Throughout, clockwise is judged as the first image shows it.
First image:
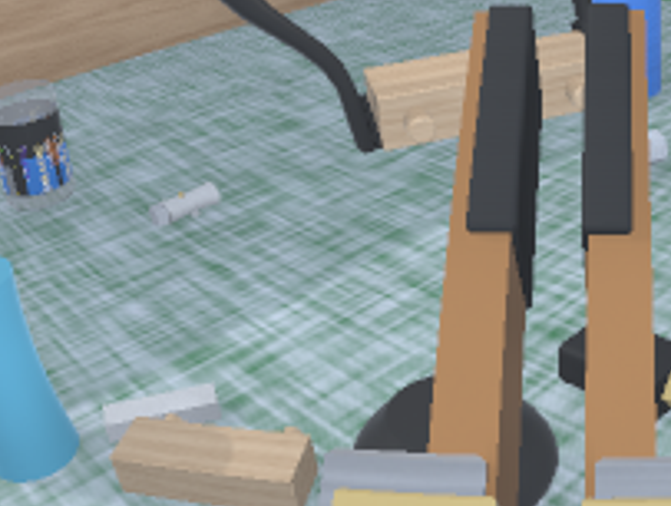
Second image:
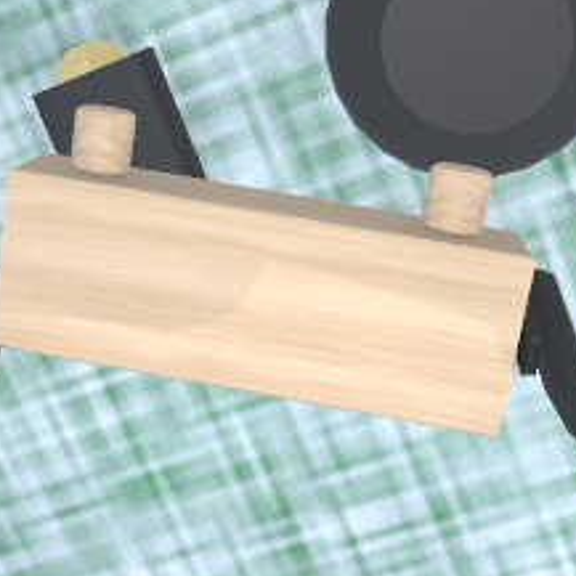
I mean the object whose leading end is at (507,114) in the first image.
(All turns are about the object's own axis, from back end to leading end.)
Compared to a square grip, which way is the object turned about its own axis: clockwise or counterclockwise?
clockwise

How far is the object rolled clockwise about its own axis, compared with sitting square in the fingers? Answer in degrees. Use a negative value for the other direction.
5
